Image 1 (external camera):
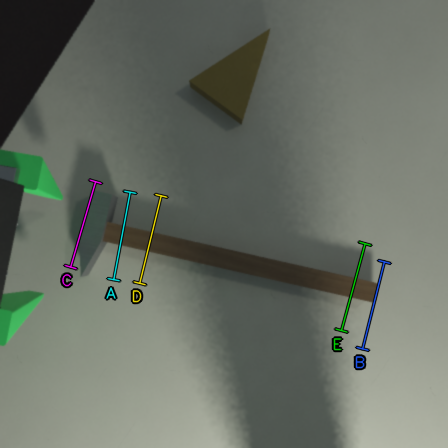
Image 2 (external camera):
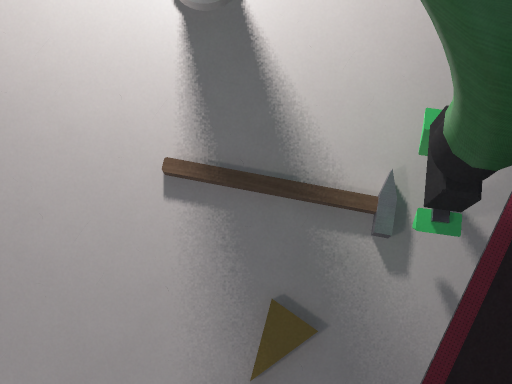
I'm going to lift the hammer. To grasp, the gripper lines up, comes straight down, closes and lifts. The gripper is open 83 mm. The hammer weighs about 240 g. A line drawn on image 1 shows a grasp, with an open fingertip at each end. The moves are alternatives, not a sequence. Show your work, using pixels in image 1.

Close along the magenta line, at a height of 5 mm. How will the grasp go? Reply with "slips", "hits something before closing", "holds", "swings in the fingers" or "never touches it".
Open fingertips: (70, 267) and (95, 181)
Way in: clear.
The fingers overlap it by 15 mm from their tips.
They meet a corner or a slope.
That's too steep for friction to hold.
Answer: slips

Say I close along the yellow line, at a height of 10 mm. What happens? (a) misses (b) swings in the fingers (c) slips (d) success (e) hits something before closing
Open fingertips: (139, 283) and (161, 195)
Way in: clear.
The fingers overlap it by 5 mm from their tips.
Width at the pads: 17 mm
Once gripped, the pads press on it head-on.
Weight: about 240 g
Center of mass: (122, 232), 27 mm horizontally from the middle of where it's gripped
The pads can hold that.
Answer: d

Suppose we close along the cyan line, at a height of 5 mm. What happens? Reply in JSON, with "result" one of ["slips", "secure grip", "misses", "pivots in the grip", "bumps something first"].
Open fingertips: (113, 279) and (130, 192)
Way in: clear.
The fingers overlap it by 10 mm from their tips.
Width at the pads: 18 mm
Once gripped, the pads press on it head-on.
Weight: about 240 g
Center of mass: (122, 232), 2 mm horizontally from the middle of where it's gripped
The pads can hold that.
Answer: {"result": "secure grip"}
